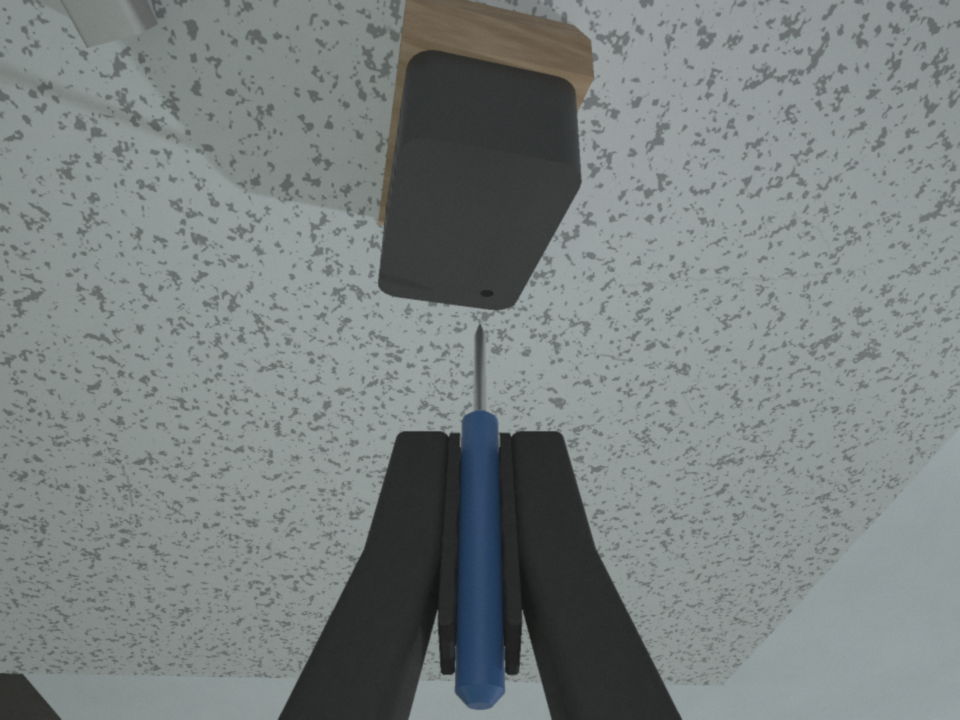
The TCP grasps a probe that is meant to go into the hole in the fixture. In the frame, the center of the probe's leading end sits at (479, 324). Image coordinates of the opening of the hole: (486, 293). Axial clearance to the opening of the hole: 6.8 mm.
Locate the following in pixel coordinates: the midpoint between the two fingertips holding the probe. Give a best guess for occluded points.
(479, 456)

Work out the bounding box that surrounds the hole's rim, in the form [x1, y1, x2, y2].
[479, 289, 493, 297]

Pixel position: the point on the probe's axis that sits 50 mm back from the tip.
(479, 525)

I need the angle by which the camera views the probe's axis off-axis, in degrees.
42.6 deg

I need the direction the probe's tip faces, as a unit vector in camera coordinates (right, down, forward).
[0.00, -0.72, 0.70]

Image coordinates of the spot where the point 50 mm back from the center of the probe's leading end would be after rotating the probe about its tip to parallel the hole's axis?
(474, 555)

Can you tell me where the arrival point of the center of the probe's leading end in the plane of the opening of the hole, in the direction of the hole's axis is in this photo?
(480, 298)

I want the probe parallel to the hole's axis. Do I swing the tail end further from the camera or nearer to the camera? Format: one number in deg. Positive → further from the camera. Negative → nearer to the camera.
18.4

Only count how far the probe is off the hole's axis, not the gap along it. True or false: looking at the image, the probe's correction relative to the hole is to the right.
True

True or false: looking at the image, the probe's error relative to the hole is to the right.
False

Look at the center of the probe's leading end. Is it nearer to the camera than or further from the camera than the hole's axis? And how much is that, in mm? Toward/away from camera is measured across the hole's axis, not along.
further, 2.1 mm

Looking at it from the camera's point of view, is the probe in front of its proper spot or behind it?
behind

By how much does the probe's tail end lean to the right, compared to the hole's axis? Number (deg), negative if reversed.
1.0
